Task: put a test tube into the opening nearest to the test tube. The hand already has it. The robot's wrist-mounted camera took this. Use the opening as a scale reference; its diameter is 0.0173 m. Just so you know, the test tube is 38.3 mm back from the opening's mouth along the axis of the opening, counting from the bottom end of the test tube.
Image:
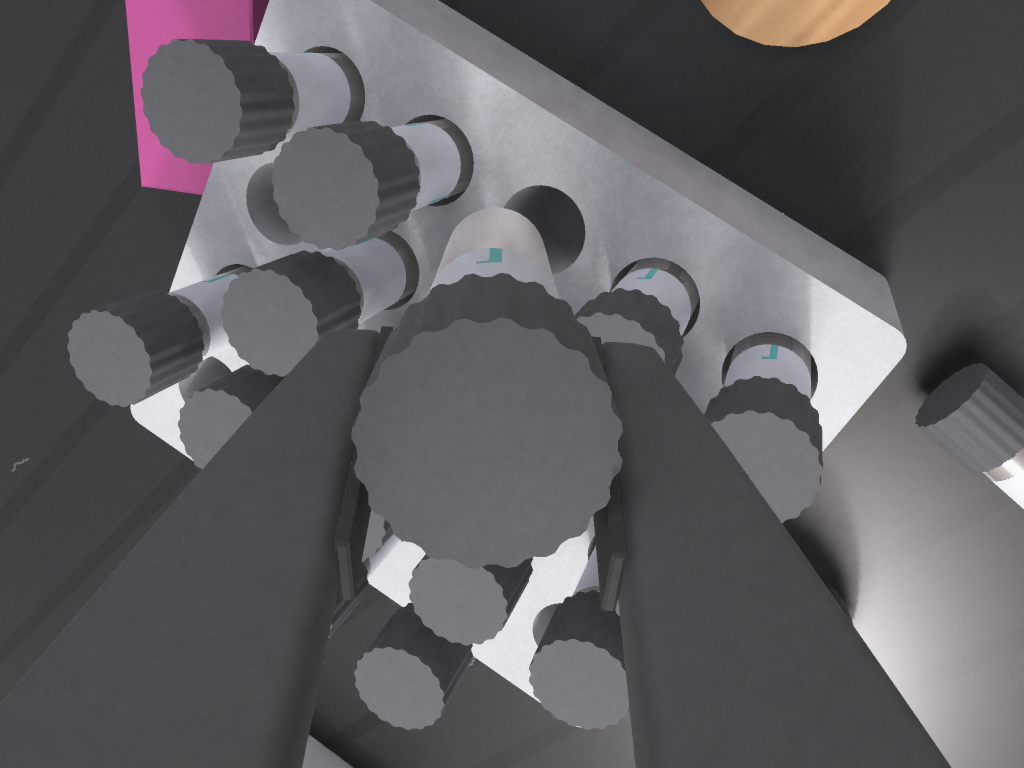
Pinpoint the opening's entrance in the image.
(541, 231)

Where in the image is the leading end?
(495, 256)

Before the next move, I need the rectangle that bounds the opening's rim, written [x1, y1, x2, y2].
[498, 185, 585, 275]

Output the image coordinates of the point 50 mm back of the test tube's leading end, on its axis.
(491, 351)

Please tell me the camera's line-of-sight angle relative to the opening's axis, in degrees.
19°

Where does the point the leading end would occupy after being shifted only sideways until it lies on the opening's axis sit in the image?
(469, 276)

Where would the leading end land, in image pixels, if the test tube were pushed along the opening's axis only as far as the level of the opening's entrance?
(563, 215)

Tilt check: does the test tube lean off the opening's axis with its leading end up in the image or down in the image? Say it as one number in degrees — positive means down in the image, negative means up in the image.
2

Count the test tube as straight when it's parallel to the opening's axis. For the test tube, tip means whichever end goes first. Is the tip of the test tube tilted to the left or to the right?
The tip is tilted to the left.

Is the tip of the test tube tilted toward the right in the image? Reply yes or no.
no

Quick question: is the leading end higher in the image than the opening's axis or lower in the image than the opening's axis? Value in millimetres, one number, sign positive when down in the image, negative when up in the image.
-3.3

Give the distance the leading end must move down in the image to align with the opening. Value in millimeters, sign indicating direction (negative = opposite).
3.3

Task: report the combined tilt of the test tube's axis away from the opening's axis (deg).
19°
